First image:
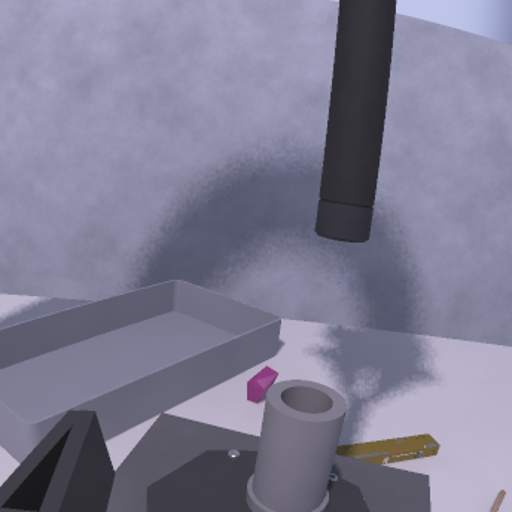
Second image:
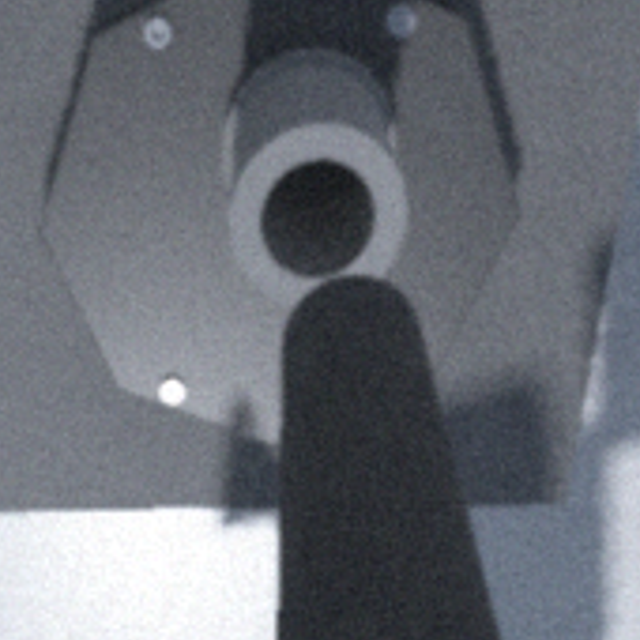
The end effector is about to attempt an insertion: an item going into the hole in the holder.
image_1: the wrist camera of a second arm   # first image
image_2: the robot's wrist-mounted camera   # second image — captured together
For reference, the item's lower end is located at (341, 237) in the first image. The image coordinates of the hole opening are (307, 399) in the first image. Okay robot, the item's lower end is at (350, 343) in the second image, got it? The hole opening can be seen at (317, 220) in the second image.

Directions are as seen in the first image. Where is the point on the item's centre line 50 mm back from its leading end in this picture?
(360, 84)
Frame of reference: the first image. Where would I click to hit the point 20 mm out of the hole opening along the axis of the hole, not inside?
(316, 349)
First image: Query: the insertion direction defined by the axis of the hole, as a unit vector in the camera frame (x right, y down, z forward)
[-0.10, 0.89, 0.45]
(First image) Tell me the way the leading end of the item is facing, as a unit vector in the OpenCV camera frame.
[-0.09, 0.91, 0.40]
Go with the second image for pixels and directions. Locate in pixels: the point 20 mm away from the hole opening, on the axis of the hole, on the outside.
(323, 260)
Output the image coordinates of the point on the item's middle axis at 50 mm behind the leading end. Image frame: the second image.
(370, 519)
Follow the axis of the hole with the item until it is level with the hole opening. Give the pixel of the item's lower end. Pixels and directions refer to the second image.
(328, 203)
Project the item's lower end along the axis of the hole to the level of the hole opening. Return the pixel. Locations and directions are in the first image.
(312, 397)
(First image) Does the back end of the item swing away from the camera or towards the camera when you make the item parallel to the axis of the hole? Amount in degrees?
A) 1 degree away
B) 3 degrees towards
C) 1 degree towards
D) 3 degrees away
B
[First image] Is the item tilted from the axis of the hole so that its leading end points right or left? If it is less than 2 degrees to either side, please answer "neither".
neither
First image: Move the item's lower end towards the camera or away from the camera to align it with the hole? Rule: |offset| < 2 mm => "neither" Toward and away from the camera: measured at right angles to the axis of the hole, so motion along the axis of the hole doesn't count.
towards
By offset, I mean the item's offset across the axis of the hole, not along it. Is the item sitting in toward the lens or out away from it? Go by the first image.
out
